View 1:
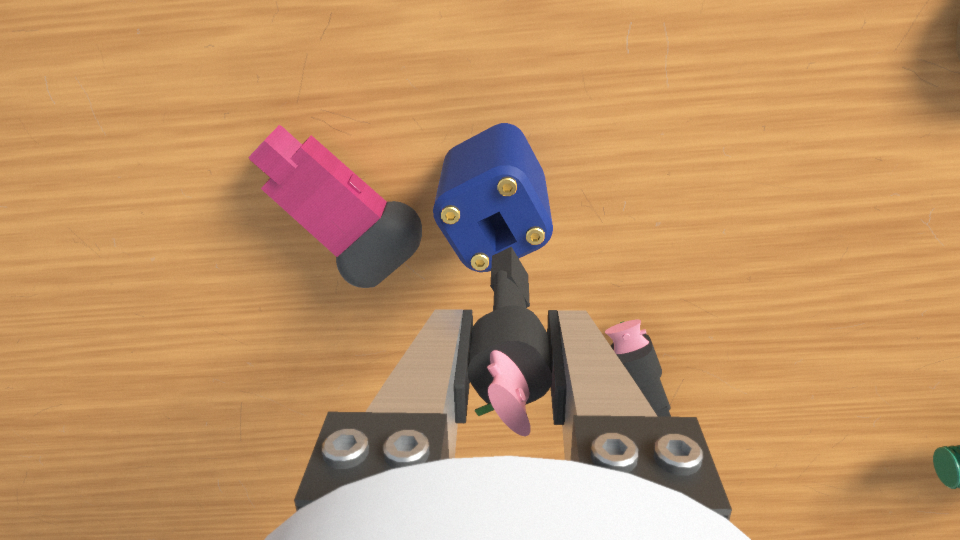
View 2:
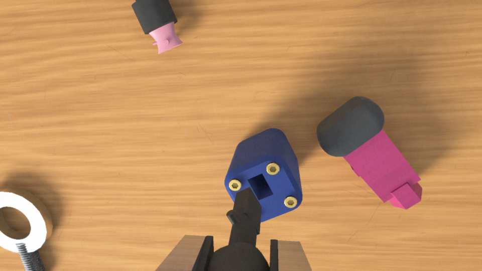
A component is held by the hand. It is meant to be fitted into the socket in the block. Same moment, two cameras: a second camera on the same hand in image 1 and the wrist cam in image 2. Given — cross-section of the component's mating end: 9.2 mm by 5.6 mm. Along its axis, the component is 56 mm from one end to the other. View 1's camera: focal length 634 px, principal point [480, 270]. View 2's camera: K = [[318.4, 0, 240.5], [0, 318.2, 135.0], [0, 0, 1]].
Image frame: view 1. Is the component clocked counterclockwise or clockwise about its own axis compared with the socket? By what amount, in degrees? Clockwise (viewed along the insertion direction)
counterclockwise, 1°
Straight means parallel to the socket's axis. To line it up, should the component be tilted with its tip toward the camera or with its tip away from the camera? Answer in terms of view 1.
Tilt it 2° with its tip toward the camera.
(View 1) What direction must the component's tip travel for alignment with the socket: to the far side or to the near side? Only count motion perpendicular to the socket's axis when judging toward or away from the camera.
near side
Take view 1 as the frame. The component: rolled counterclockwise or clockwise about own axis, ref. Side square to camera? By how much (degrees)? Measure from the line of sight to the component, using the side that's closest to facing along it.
counterclockwise, 29°
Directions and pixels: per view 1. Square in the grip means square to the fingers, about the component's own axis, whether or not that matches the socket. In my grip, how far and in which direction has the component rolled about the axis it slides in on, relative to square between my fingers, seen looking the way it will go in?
29° counterclockwise
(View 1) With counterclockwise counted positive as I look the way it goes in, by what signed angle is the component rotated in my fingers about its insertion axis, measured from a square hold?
29°
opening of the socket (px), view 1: [497, 232]
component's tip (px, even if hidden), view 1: [510, 264]
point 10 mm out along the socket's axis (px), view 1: [497, 249]
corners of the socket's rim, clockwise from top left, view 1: [477, 222], [499, 211], [517, 241], [495, 252]
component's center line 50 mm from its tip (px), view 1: [509, 387]
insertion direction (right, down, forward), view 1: [0.03, -0.50, 0.86]
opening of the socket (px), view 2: [260, 187]
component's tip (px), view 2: [249, 199]
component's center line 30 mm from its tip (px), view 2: [241, 256]
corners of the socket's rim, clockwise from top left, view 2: [247, 179], [262, 173], [273, 194], [258, 200]
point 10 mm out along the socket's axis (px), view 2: [258, 199]
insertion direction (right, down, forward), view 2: [0.11, -0.32, 0.94]
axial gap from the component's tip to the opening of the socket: 14.0 mm
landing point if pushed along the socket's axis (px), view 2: [252, 181]
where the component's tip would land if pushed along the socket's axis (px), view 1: [509, 239]
